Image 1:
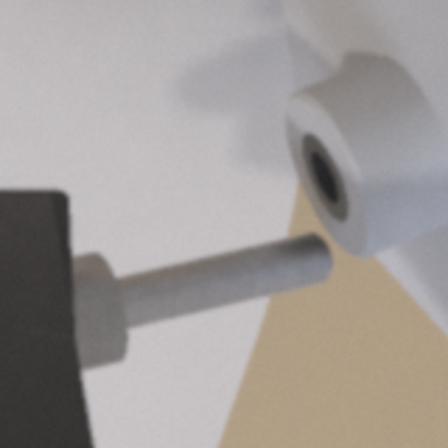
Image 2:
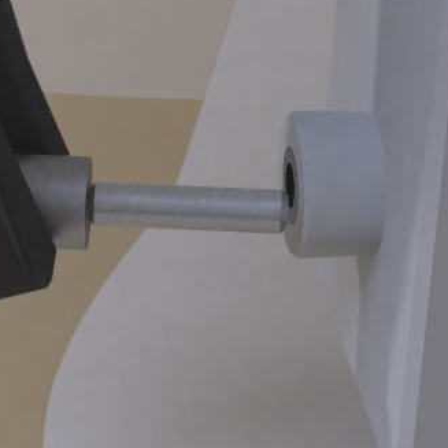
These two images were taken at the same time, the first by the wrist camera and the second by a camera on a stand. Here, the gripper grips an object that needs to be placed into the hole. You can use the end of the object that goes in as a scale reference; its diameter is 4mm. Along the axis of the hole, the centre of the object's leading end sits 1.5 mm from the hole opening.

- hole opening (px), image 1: (325, 177)
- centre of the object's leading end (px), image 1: (324, 255)
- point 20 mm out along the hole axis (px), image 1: (85, 280)
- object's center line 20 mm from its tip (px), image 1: (81, 312)
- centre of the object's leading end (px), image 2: (287, 212)
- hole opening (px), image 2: (290, 185)
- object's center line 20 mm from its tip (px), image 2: (66, 202)
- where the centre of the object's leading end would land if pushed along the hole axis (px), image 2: (303, 211)
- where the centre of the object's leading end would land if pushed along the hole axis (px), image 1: (341, 248)

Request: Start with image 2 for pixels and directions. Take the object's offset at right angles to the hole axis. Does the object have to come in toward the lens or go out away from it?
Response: out

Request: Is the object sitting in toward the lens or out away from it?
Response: in

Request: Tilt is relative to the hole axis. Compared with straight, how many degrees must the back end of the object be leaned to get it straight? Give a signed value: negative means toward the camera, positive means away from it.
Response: -11°
